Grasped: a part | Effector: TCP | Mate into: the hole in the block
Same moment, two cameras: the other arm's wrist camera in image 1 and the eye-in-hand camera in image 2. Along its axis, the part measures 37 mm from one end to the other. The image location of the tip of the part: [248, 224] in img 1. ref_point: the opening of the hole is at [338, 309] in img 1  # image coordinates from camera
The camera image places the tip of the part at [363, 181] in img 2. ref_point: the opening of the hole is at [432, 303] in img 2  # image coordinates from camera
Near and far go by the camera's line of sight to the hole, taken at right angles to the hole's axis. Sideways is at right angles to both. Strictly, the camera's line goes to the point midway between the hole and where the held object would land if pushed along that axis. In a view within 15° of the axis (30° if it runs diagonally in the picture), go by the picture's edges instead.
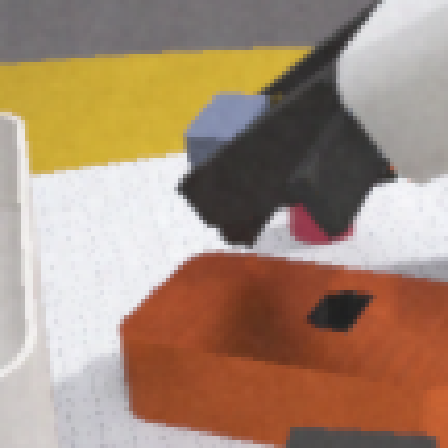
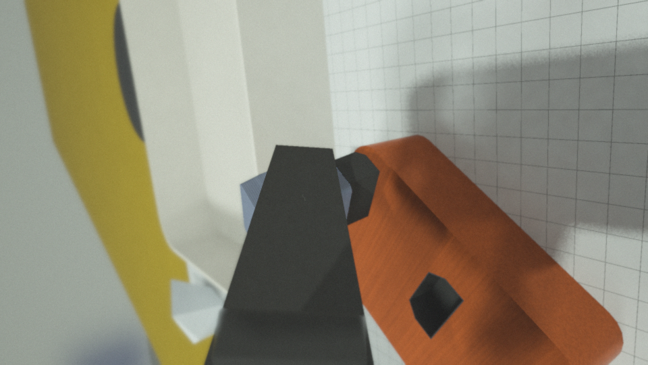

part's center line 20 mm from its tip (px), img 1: [236, 167]
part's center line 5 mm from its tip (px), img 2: [349, 186]
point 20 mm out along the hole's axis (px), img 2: [386, 327]
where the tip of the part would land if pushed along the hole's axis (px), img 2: [388, 174]
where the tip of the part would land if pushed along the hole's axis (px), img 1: [249, 257]
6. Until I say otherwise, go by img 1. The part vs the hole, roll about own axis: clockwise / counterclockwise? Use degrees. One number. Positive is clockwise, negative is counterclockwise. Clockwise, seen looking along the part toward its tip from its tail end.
+1
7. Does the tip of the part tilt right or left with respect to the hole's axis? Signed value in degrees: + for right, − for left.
+7
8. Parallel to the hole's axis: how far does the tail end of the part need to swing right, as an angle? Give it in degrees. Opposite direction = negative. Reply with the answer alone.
+7
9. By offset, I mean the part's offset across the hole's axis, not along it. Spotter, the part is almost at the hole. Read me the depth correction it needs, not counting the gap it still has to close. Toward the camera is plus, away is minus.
+35.6 mm
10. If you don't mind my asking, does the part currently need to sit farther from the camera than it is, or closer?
closer
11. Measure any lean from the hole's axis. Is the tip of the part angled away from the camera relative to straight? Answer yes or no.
yes
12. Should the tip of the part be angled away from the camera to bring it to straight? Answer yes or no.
no
